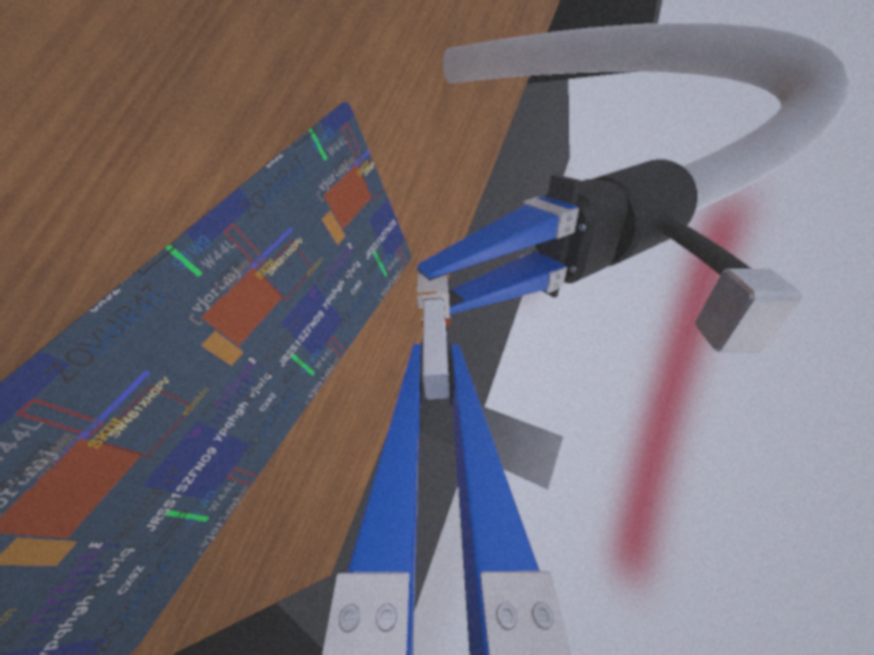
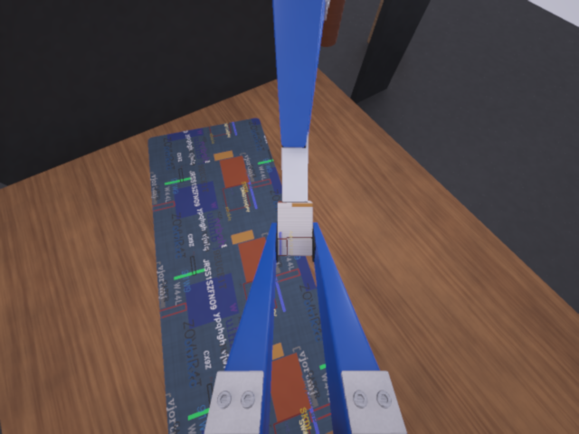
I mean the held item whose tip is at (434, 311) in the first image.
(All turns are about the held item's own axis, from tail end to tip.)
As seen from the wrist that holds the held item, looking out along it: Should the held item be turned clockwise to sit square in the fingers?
yes
